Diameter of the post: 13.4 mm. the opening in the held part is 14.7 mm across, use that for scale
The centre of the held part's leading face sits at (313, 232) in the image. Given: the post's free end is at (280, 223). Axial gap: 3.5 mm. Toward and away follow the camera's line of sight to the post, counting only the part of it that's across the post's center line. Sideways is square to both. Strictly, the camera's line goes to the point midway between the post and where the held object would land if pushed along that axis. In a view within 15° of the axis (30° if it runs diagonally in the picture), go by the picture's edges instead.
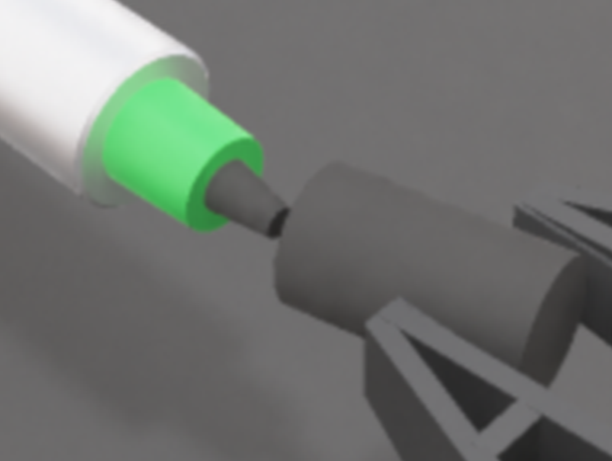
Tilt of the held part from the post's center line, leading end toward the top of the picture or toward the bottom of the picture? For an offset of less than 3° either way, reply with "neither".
Down
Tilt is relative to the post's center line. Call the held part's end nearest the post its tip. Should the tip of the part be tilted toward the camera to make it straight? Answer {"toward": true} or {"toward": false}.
{"toward": false}
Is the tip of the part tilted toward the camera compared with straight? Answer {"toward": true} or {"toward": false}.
{"toward": true}
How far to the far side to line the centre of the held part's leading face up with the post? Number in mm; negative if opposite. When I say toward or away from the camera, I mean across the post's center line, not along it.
-1
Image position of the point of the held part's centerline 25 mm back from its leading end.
(518, 316)
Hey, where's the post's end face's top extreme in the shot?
(290, 208)
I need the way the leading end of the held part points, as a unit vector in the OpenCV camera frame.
[-0.86, -0.30, 0.42]
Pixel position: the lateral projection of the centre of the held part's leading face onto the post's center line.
(303, 239)
